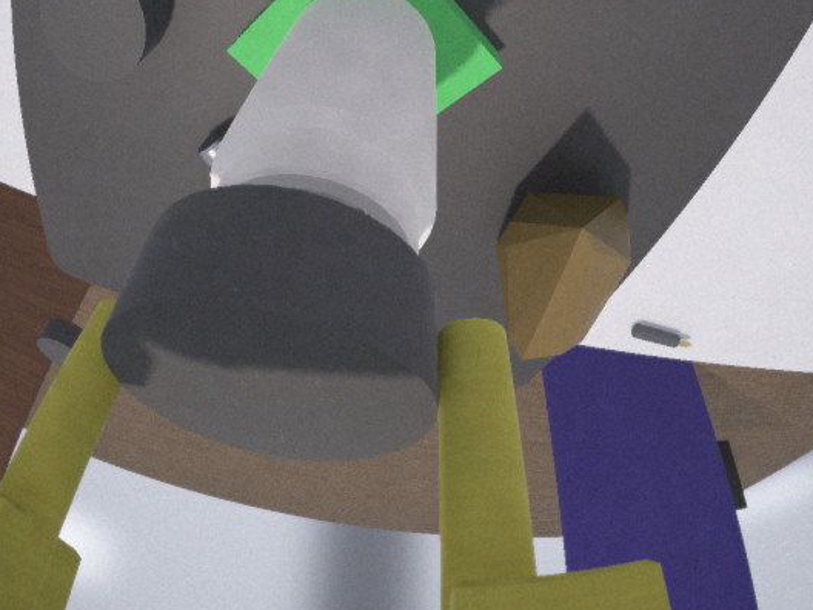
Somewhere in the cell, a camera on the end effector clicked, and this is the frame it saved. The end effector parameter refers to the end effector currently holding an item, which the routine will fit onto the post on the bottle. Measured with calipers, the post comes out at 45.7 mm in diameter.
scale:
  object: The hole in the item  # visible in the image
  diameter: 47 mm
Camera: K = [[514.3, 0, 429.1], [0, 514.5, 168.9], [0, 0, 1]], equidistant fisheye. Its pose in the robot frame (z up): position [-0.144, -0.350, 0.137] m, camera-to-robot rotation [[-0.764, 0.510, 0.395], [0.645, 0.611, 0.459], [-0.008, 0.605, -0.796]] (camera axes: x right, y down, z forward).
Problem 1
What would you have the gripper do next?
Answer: Shift the item 2.0 mm to the right and 7.4 mm away from the viewer. Then slide it straight on.

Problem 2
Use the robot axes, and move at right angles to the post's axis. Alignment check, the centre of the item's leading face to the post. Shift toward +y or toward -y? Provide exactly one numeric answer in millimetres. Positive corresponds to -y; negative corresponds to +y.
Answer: -5.5

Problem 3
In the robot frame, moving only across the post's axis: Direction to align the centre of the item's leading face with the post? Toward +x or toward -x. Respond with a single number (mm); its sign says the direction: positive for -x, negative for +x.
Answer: -5.4

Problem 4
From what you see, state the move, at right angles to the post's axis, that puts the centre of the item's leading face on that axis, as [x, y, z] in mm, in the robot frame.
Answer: [5.4, 5.5, 0.0]

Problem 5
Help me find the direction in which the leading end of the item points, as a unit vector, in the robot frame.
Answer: [-0.01, -0.03, -1.00]

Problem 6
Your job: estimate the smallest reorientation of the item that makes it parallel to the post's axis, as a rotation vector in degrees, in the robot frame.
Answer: [2, -1, 0]

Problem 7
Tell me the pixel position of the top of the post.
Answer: [306, 258]

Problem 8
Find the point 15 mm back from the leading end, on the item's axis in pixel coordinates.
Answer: [270, 372]

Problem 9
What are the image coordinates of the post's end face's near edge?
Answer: [328, 179]

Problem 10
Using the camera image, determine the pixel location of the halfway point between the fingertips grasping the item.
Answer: [281, 332]

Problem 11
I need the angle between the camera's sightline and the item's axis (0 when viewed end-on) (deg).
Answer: 55°

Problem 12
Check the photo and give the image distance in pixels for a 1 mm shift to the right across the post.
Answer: 4.9

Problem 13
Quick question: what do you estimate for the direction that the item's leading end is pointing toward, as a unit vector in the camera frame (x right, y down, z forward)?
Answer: [0.00, -0.63, 0.78]

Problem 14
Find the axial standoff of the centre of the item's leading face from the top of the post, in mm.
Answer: 16.3 mm

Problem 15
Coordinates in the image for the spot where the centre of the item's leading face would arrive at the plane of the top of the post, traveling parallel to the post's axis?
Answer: [303, 231]

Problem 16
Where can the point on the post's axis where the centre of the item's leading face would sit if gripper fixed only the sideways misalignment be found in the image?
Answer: [291, 323]
